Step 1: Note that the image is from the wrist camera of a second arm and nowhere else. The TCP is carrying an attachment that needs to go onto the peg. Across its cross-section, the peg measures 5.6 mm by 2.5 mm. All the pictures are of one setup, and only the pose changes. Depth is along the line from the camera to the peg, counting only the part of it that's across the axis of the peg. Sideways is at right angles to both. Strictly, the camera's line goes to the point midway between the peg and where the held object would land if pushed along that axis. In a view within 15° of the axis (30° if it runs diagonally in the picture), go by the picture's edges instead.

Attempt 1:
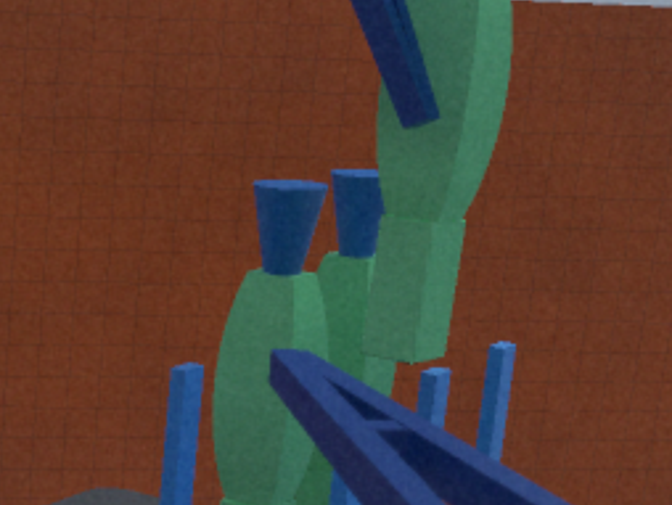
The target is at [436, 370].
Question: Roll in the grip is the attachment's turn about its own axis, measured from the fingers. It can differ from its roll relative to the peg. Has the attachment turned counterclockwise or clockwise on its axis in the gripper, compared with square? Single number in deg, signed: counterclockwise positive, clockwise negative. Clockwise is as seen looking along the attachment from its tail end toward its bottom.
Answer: 0.0
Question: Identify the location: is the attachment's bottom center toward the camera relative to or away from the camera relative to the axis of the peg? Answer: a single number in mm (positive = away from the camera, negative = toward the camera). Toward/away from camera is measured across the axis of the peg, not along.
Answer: -4
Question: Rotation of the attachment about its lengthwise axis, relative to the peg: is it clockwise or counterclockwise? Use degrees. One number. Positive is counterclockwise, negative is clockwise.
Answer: -2.3
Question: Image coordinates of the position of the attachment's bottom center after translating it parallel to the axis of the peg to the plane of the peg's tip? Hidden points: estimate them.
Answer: [400, 373]

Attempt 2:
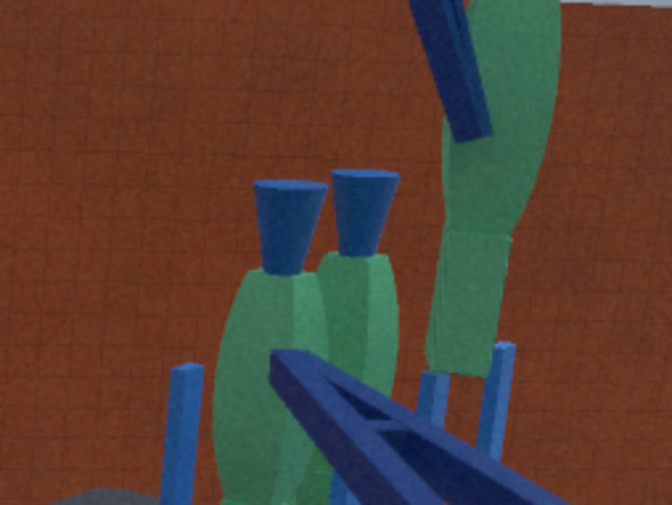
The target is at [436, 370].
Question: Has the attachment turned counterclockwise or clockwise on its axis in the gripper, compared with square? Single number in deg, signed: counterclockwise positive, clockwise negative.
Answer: 26.7
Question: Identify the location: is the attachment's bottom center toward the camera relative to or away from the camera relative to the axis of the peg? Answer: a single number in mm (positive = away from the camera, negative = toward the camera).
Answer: -2
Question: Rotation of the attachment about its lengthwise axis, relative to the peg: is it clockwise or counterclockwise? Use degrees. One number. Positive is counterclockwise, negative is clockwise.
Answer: 26.6
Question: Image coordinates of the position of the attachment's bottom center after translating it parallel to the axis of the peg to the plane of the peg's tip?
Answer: [454, 375]

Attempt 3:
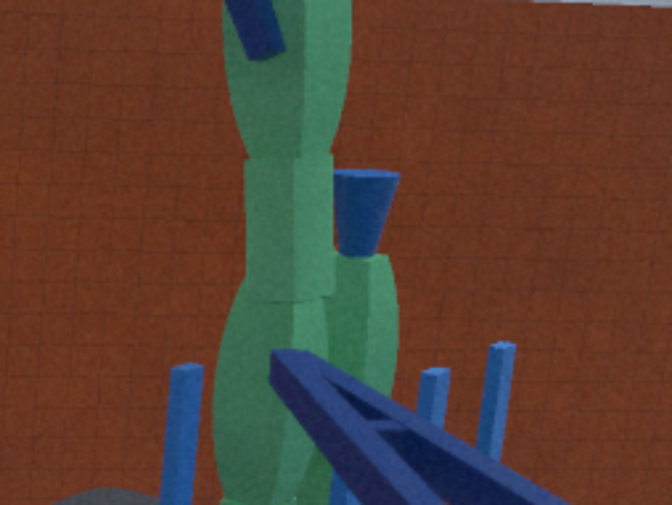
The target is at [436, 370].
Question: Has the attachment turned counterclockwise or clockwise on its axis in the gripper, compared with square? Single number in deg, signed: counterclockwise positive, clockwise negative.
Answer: -3.8
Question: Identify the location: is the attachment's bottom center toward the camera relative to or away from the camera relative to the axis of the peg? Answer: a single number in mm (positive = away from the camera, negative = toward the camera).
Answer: -11
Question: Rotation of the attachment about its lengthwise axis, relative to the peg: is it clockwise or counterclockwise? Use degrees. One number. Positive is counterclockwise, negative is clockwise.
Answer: -3.3
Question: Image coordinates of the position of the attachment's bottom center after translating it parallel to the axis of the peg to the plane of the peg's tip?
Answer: [283, 371]

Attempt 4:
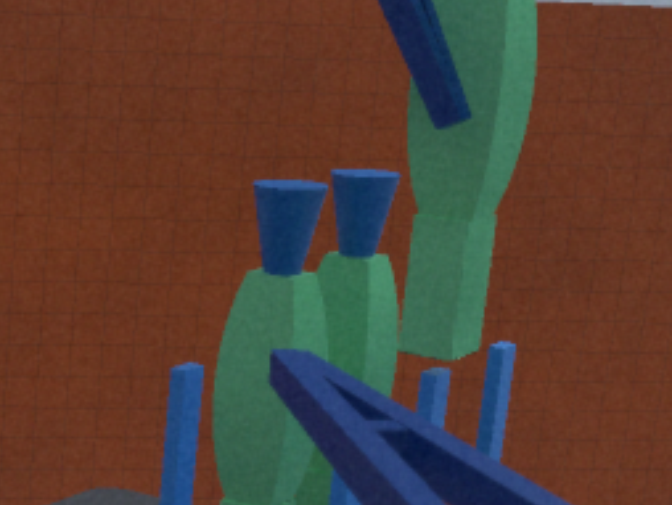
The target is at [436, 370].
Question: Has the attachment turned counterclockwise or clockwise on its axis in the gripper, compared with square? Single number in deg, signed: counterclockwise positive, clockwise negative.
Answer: 0.0
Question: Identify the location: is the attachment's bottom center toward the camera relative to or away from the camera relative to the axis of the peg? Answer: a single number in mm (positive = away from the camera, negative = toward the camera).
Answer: 0
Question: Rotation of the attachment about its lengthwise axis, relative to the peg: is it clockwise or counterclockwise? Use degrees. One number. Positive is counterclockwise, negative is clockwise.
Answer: 0.0
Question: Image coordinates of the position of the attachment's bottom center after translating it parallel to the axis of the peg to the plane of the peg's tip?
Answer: [436, 370]

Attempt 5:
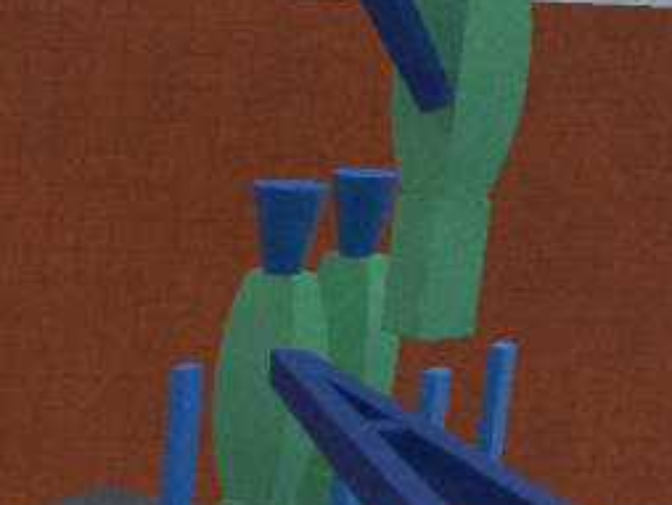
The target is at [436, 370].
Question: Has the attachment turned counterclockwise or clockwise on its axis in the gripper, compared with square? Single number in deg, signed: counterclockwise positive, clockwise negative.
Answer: -23.6
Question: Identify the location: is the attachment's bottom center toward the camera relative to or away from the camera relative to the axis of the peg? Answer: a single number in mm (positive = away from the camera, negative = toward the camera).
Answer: 2
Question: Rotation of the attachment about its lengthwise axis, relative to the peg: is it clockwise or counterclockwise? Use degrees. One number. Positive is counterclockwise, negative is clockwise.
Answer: -23.6
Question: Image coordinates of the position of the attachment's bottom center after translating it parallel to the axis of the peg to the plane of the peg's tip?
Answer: [422, 366]

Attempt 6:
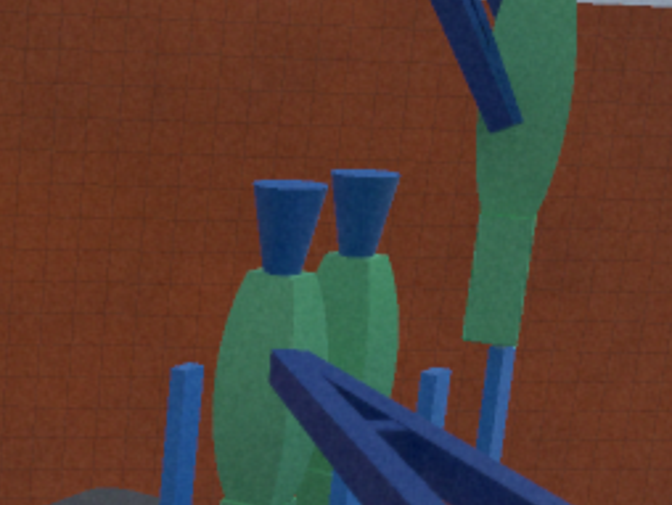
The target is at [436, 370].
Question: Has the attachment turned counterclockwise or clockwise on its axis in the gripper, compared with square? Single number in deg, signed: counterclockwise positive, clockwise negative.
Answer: 18.3
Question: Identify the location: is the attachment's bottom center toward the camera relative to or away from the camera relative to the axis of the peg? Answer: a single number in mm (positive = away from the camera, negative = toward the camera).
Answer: 26
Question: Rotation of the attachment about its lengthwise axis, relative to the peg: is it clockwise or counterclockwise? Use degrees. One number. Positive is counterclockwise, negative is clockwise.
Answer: 18.3
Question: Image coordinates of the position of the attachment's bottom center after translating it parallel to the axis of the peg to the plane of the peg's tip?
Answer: [489, 344]

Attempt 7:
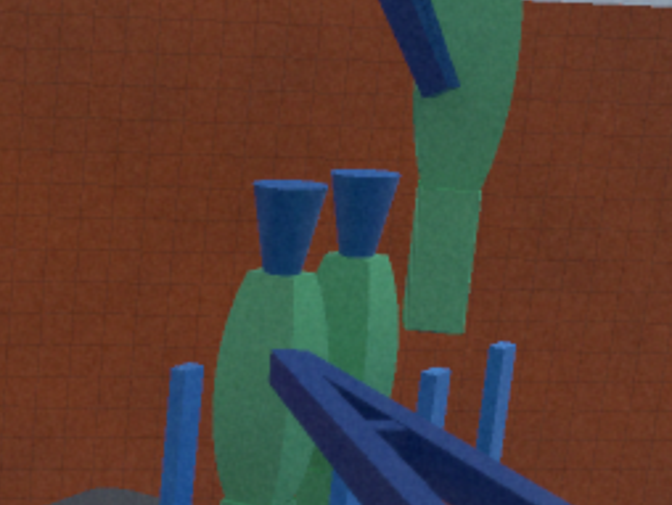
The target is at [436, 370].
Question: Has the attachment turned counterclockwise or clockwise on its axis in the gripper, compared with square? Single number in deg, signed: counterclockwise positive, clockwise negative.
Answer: 24.9
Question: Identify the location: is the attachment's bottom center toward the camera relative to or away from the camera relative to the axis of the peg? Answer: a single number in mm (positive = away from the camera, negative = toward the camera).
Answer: -4
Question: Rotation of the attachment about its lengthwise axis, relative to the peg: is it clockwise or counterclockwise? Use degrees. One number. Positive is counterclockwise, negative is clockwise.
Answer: 24.1
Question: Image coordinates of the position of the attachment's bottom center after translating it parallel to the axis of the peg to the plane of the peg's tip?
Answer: [425, 374]

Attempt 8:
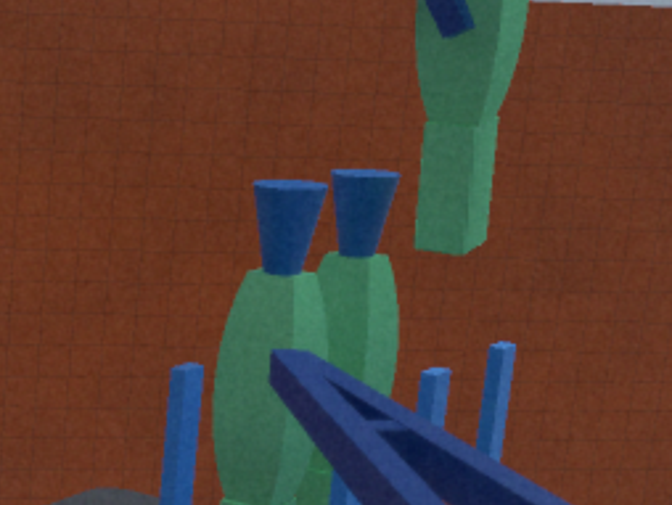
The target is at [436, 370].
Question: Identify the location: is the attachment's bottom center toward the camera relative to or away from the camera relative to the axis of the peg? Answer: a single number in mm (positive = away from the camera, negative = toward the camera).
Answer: 28
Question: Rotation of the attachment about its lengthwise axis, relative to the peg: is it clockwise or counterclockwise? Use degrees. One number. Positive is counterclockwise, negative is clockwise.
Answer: 3.4
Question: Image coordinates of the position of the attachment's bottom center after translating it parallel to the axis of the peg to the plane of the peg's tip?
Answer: [438, 336]
